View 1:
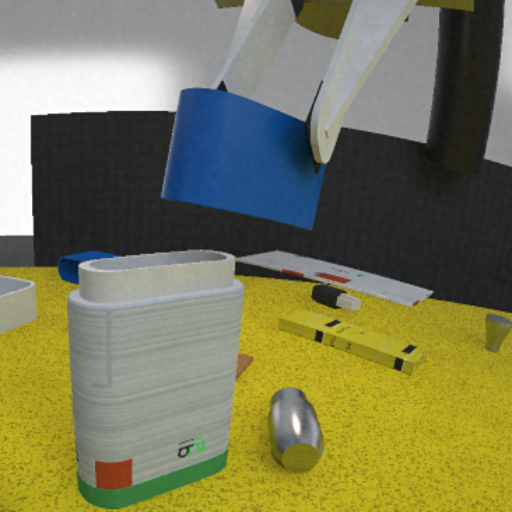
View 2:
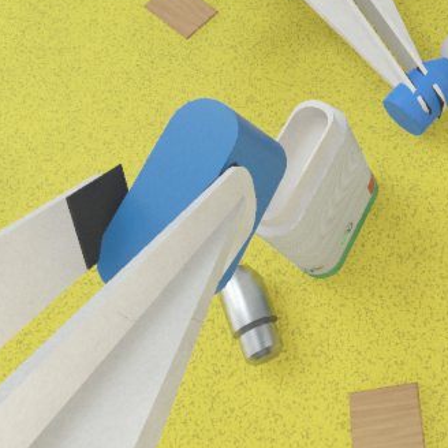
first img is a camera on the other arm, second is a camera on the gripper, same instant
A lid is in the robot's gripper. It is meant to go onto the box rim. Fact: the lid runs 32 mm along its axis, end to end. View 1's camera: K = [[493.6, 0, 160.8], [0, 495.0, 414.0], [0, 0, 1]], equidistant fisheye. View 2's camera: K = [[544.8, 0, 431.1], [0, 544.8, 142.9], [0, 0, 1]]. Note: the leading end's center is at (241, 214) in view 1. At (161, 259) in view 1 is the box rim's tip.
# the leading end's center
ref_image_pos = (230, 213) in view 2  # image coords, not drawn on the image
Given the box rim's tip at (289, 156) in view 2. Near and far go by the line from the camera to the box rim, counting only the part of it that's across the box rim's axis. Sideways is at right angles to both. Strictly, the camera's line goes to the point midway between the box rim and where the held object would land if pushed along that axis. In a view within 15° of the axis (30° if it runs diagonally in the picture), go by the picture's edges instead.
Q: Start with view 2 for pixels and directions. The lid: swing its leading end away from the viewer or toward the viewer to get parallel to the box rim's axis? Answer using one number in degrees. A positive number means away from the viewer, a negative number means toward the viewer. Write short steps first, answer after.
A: Leading end at (230, 213)
30 mm back along its center line: (173, 193)
If it were straight, that would be at (183, 176)
The difference has a component of 5.6 px toward the viewer
At about 3.14 px/mm, that's 5.6 / 3.14 = 1.8 mm
Its back end leans asin(1.8 / 30) = 3° that way, so its leading end points away from the viewer
=> -3

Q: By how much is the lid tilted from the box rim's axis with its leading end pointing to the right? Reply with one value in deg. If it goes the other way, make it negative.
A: +9

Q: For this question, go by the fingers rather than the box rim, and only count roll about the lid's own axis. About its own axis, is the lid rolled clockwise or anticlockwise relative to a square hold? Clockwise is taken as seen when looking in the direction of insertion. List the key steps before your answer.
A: Across its leading end, its midline runs from (188, 294) to (270, 138)
Square in the fingers, that would run from (224, 301) to (236, 133)
So it's rolled about 27° clockwise
=> clockwise

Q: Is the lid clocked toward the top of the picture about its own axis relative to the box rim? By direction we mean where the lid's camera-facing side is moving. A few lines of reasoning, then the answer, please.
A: Across its leading end, its midline runs from (188, 294) to (270, 138)
Matched to the box rim, that would run from (190, 295) to (268, 137)
So it's rolled about 2° toward the bottom of the picture
=> no

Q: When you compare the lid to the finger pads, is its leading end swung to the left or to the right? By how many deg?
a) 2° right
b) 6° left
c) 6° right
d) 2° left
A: c

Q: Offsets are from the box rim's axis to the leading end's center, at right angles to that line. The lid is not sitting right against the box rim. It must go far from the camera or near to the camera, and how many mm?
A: Far from the camera, by 8.8 mm.

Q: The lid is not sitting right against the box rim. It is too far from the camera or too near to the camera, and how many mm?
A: Too near to the camera, by 8.8 mm.

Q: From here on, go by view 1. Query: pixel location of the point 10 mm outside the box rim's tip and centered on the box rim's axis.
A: (162, 224)

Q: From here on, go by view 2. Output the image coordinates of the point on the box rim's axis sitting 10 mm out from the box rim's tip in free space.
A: (279, 144)

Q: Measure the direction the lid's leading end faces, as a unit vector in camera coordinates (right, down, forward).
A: [0.15, 0.30, 0.94]

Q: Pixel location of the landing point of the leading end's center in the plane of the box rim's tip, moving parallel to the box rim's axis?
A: (246, 225)

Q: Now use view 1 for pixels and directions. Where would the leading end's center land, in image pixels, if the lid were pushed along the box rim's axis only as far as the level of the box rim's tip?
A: (238, 253)

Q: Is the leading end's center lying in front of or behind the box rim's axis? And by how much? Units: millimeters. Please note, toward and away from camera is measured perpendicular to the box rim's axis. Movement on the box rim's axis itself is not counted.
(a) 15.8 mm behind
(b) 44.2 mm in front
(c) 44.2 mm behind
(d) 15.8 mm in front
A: a

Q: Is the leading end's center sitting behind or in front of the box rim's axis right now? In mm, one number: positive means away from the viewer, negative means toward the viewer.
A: +15.8
